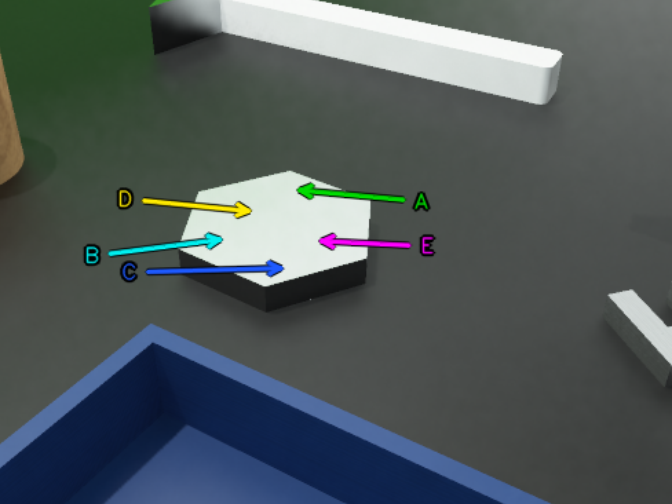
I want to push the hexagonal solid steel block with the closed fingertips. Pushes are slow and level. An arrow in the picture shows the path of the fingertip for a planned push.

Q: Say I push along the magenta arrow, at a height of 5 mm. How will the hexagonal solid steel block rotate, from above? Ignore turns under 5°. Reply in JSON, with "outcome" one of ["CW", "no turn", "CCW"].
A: {"outcome": "no turn"}
